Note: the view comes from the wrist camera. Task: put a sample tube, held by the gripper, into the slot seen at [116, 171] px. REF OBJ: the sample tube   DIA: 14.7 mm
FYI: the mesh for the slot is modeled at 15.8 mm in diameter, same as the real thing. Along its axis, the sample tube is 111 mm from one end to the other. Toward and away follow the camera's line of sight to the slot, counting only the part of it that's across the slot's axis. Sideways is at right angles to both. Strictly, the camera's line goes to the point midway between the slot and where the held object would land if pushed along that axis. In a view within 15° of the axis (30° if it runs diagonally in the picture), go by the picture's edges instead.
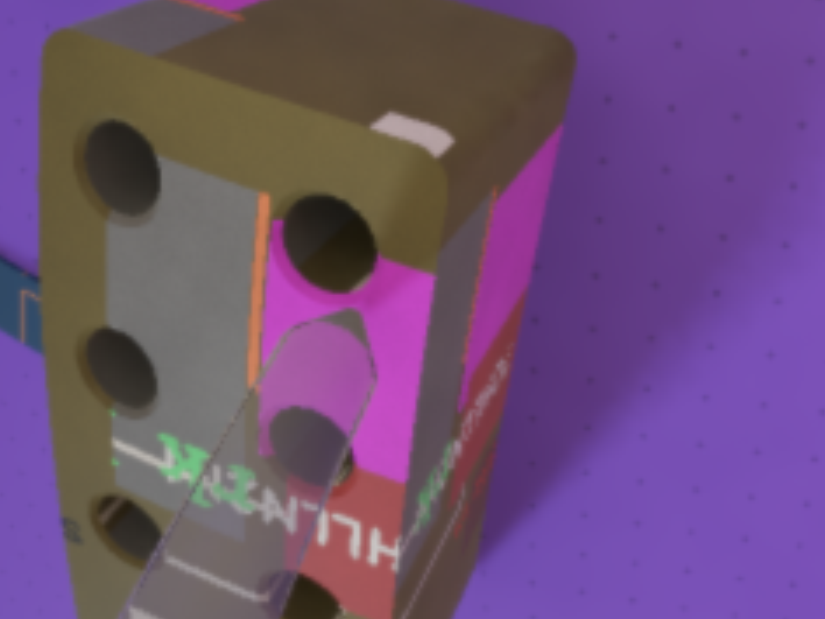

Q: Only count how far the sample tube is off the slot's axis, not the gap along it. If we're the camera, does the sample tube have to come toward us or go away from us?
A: away from us
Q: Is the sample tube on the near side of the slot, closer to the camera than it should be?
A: Yes
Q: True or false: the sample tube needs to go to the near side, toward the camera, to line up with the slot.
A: False
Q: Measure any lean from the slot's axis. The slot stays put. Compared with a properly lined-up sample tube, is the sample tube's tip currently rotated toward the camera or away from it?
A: The tip is rotated 4° away from the camera.
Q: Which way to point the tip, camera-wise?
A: Toward the camera.
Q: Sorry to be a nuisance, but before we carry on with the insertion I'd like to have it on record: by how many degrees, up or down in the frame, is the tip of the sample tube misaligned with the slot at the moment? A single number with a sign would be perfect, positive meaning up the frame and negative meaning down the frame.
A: +7°
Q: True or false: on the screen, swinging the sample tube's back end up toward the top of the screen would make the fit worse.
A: False
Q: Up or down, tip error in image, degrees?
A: Up 7°
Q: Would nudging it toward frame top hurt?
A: No
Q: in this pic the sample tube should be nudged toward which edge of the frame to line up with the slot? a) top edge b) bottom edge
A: a
